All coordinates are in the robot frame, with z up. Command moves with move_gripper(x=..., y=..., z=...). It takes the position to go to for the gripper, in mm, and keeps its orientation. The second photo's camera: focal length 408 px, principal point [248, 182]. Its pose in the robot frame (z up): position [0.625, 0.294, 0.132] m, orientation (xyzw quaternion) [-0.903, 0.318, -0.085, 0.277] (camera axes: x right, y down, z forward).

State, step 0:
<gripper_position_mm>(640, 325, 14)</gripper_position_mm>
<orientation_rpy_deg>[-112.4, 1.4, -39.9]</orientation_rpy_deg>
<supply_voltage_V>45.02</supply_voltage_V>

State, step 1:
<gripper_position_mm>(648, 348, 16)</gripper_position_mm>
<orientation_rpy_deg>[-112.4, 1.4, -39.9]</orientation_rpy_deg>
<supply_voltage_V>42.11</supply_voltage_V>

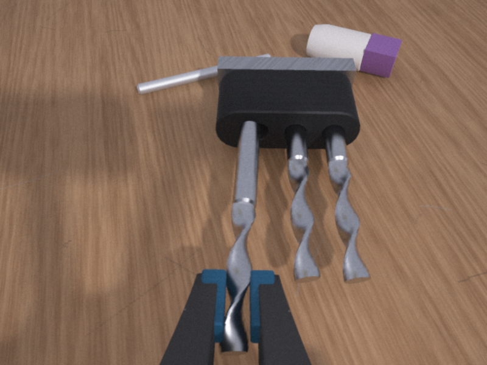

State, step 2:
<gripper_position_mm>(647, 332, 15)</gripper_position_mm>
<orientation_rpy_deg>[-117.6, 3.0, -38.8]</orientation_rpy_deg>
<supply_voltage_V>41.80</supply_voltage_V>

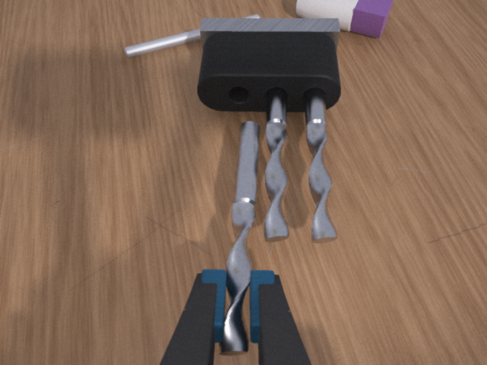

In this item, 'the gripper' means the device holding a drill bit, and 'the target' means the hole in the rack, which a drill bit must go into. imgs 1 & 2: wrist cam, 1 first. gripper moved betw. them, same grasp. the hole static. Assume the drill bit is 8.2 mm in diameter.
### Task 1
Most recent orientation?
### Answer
[-117.6, 3.0, -38.8]
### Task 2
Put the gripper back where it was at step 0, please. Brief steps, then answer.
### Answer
Now at (647, 332, 15)
Move by (-7, -7, -1)
x: 647 - 7 = 640
y: 332 - 7 = 325
z: 15 - 1 = 14
=> move_gripper(x=640, y=325, z=14)
